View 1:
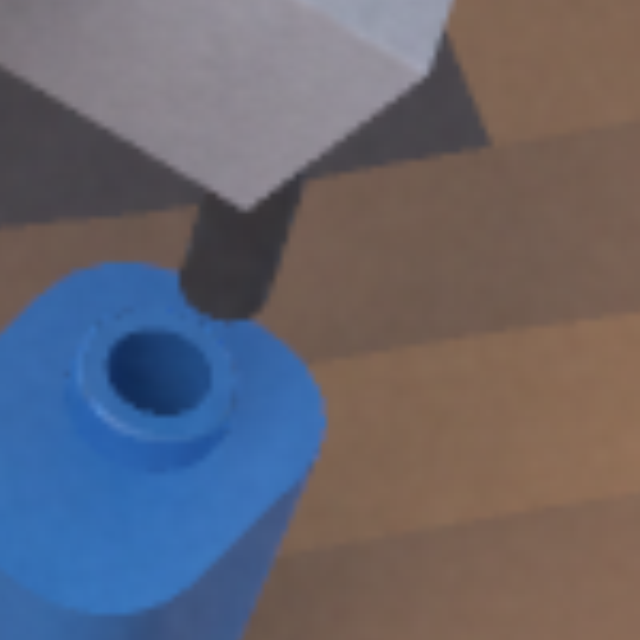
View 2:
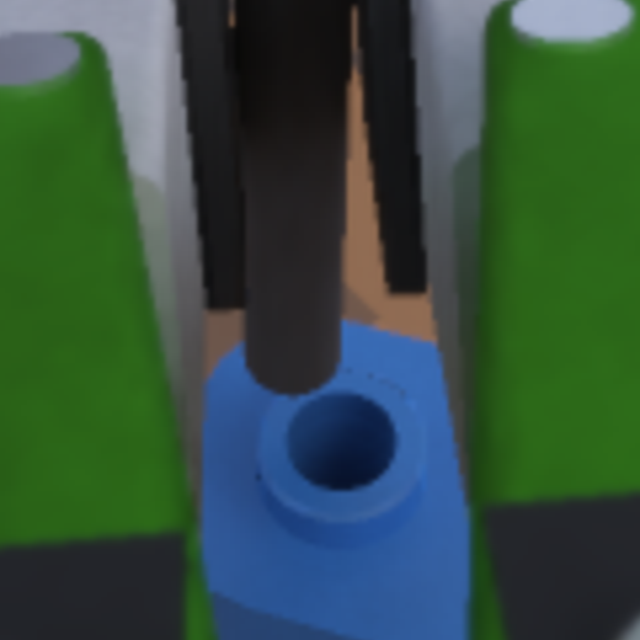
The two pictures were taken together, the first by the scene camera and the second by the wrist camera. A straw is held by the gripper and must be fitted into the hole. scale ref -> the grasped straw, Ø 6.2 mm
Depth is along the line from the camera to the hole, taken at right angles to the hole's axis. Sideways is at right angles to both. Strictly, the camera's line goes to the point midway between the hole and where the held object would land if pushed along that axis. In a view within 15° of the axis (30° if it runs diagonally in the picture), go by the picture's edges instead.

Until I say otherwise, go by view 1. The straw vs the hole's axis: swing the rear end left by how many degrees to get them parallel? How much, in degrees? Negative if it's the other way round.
-2
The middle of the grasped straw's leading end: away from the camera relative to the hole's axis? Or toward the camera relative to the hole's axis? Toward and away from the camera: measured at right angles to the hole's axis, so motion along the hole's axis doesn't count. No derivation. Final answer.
away
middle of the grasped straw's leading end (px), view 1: (224, 284)
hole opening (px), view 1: (159, 372)
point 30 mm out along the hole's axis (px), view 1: (260, 98)
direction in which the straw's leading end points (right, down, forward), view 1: [0.01, 0.51, 0.86]
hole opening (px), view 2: (341, 440)
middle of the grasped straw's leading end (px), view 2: (292, 352)
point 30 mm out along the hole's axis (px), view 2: (334, 160)
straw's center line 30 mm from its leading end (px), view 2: (293, 63)
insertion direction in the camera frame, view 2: [0.01, 0.69, 0.72]
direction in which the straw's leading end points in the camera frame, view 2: [-0.02, 0.67, 0.75]
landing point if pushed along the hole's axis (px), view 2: (295, 415)
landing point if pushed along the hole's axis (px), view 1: (199, 350)
